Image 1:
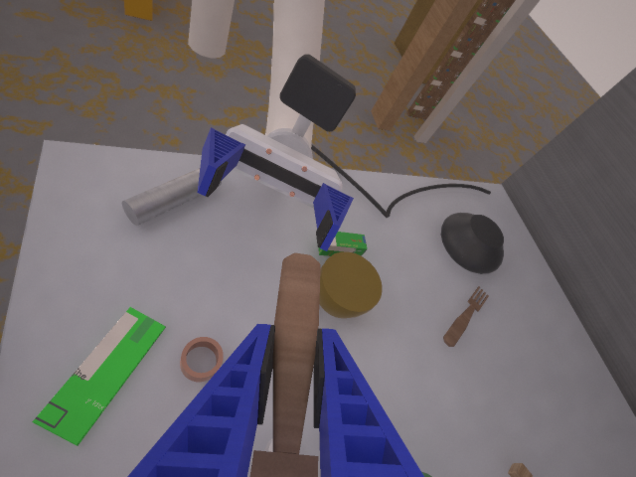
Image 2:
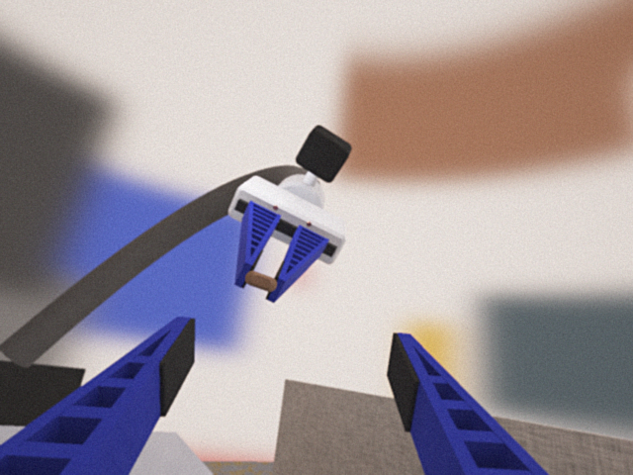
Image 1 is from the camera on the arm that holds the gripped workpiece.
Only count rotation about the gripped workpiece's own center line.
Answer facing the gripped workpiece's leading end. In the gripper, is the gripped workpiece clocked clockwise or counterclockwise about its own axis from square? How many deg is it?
counterclockwise, 6°

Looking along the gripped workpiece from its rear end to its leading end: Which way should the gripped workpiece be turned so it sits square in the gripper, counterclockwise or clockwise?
counterclockwise

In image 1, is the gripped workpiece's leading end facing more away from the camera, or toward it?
away

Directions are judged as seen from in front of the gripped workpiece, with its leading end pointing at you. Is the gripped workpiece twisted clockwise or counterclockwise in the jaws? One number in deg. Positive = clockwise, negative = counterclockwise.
-6

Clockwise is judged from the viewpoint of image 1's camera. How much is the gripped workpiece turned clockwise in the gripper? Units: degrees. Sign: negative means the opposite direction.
6
